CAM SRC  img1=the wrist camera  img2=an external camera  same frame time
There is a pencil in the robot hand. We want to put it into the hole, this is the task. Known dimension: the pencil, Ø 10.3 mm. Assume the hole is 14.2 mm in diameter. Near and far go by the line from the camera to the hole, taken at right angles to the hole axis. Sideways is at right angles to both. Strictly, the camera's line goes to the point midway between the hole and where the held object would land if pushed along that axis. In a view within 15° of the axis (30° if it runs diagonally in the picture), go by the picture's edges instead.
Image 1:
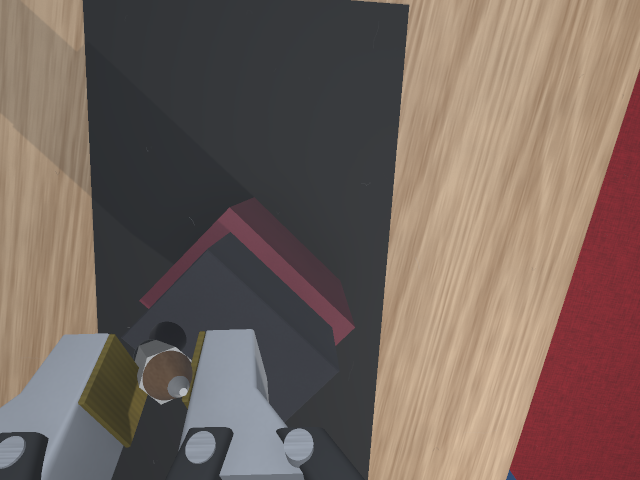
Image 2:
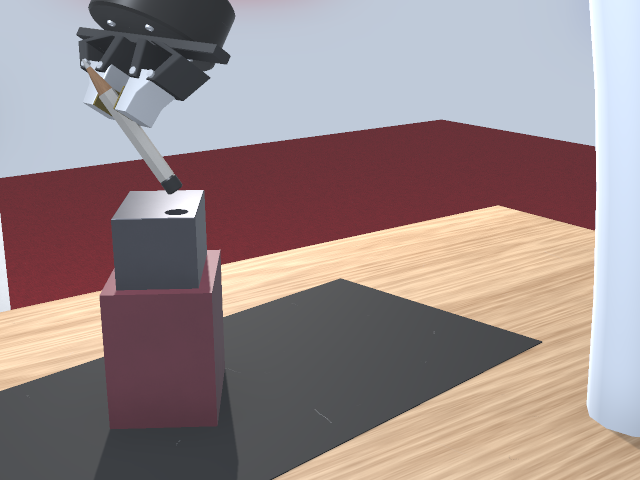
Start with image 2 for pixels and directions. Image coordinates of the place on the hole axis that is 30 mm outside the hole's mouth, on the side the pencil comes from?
[173, 162]
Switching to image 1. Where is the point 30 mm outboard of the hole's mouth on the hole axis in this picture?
[132, 381]
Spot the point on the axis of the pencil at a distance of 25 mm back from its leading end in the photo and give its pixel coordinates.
[154, 359]
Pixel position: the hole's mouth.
[167, 339]
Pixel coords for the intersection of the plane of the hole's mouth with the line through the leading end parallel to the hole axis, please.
[164, 337]
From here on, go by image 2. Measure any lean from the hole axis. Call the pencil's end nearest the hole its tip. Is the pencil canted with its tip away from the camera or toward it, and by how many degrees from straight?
Tip toward the camera, 7°
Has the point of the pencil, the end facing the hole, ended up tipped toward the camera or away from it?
Toward the camera
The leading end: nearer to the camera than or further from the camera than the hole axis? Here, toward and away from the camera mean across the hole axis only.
nearer
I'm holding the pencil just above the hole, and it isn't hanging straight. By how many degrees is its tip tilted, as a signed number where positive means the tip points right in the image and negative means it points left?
32°
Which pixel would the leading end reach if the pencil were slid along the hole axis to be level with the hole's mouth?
[177, 212]
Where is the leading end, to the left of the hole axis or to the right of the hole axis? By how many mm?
0 mm
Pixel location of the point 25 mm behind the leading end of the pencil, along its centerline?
[151, 155]
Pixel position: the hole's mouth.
[176, 212]
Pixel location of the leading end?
[176, 190]
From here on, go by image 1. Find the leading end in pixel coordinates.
[150, 354]
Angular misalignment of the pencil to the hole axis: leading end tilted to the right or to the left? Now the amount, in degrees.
5° left
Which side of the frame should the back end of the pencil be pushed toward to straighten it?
Left
